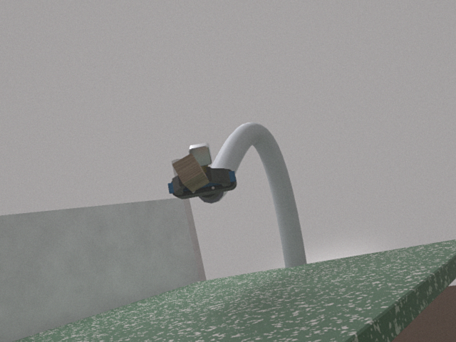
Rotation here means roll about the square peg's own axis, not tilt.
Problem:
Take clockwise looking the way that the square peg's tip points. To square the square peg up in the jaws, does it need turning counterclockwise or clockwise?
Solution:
Counterclockwise
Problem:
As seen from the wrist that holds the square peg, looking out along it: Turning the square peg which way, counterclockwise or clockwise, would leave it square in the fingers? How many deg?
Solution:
20 degrees counterclockwise
